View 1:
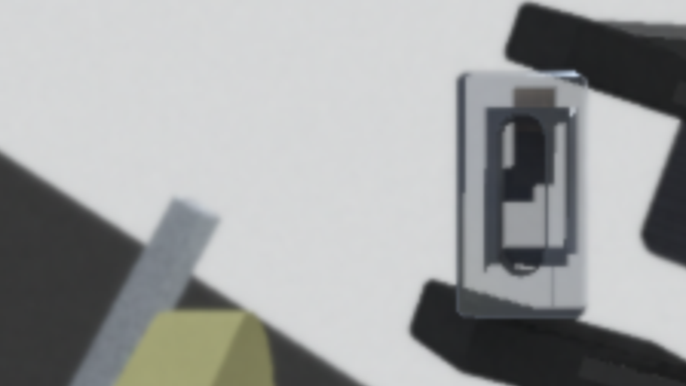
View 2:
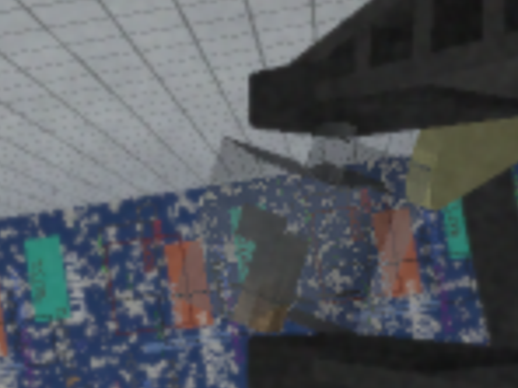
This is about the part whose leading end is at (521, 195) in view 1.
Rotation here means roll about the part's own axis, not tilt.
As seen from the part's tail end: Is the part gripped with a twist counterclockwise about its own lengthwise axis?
No

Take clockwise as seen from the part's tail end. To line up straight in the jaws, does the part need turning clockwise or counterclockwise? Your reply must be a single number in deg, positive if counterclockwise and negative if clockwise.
18.8

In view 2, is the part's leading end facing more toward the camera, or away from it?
Away
